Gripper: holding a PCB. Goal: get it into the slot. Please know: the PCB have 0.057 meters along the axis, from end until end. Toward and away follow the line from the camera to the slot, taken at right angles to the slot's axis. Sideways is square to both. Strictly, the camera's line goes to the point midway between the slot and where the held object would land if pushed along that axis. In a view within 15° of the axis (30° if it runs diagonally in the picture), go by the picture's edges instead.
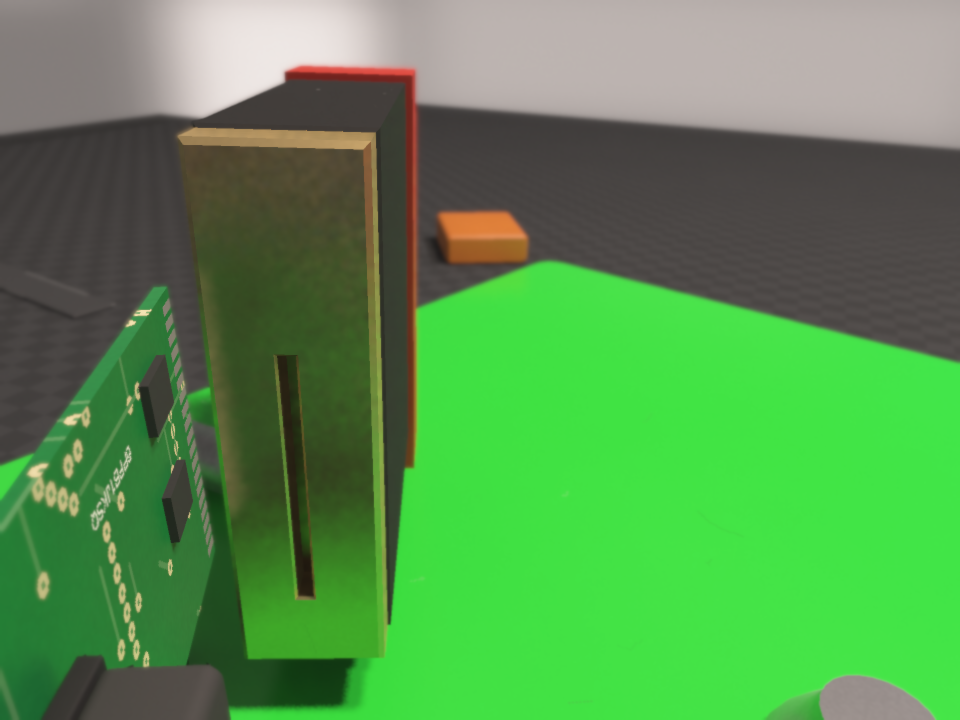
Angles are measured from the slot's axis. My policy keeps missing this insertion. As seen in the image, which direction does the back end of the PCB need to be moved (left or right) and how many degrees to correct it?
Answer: Left, 6 degrees

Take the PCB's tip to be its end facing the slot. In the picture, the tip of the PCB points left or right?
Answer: left

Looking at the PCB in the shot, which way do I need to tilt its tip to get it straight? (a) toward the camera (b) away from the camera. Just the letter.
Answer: a

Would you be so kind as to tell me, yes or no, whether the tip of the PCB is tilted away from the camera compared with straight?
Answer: Yes

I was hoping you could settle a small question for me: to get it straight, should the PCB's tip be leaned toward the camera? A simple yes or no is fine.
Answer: Yes

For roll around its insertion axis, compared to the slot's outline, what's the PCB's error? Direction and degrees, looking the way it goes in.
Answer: Counterclockwise 2°

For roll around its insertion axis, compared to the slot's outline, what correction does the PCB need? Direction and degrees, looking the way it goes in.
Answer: Clockwise 2°

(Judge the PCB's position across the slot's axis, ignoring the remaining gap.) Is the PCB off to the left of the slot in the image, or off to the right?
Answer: It's off to the left.

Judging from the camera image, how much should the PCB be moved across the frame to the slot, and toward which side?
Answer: 17 mm toward the right

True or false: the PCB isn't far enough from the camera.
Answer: True

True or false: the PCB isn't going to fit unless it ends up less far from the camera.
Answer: False

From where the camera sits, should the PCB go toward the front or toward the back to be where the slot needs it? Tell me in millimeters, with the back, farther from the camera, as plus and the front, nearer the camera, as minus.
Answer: +4 mm
